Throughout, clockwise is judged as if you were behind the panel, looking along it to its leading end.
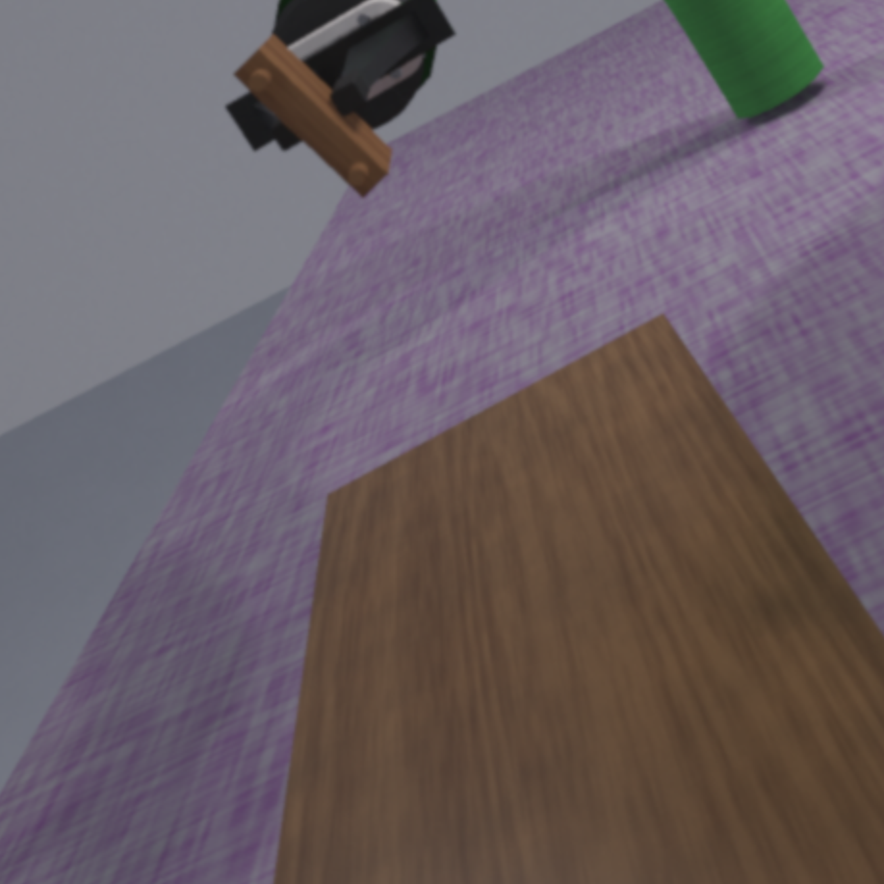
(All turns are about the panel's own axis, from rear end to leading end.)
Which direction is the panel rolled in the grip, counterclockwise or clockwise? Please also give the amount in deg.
14° clockwise

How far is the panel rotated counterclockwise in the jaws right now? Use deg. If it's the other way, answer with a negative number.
-14

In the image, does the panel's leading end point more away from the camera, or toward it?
Toward
